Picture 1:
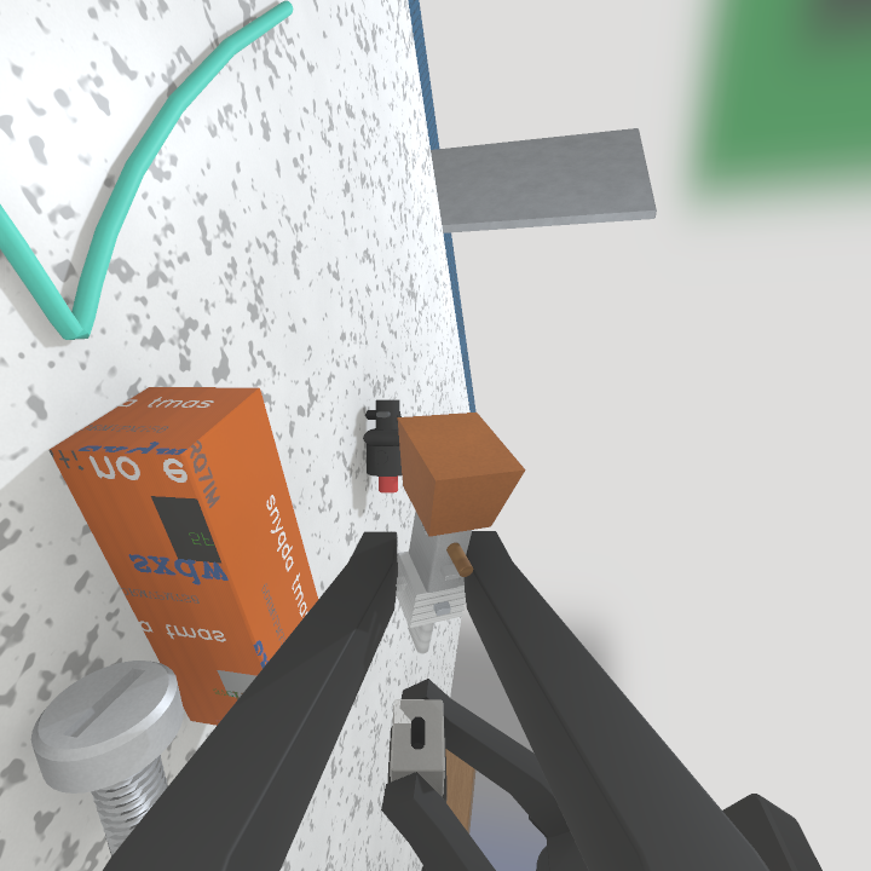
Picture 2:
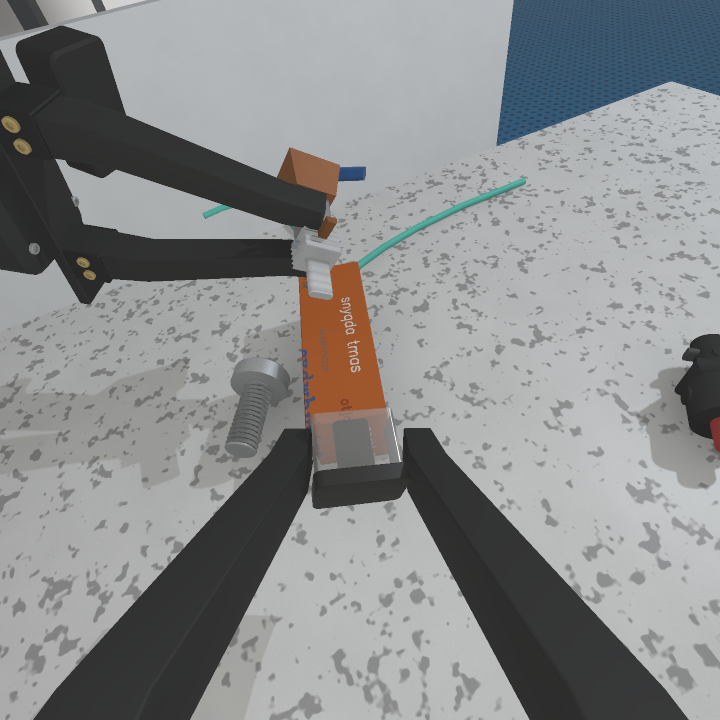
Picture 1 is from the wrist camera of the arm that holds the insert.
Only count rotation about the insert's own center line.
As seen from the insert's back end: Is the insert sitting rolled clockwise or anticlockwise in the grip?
anticlockwise

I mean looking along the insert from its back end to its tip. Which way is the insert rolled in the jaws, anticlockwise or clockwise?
anticlockwise

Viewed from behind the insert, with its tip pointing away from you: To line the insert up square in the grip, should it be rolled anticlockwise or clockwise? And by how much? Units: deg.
clockwise, 20.6°

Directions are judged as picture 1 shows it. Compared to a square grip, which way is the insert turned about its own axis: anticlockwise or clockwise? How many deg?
anticlockwise, 20.6°
